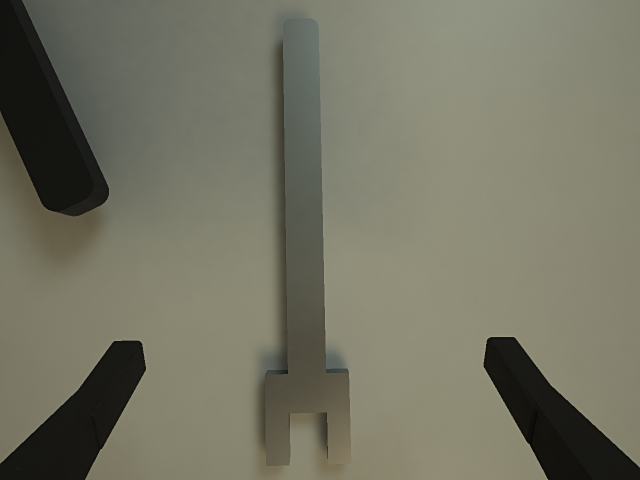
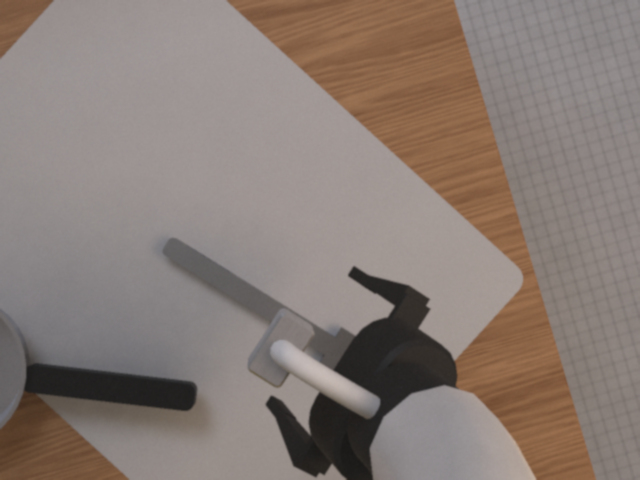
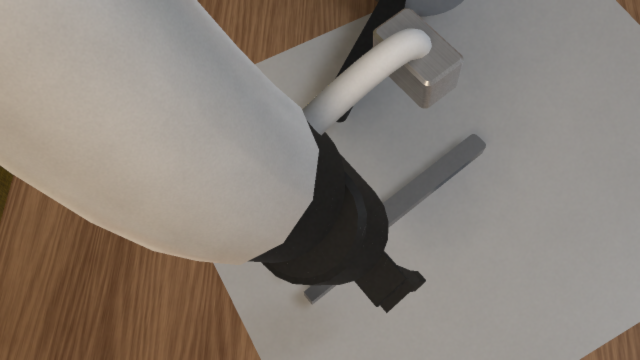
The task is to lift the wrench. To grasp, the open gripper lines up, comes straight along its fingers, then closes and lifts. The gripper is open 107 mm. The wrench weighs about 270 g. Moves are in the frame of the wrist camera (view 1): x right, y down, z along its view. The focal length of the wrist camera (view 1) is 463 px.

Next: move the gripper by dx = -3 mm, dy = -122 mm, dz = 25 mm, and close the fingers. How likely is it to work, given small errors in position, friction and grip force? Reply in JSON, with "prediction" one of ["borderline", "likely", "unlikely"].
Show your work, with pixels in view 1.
Open fingertips: (161, 5) and (451, 5)
Their height above the table: 49 mm
Way in: clear.
Between the pads: nothing. They close 41 mm short of it.
Answer: {"prediction": "unlikely"}

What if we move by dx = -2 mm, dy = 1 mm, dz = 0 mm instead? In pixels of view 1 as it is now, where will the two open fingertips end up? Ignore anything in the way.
(138, 359) and (478, 355)

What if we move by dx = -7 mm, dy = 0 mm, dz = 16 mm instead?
(142, 344) and (448, 341)

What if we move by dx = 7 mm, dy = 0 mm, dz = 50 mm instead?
(205, 326) and (458, 323)
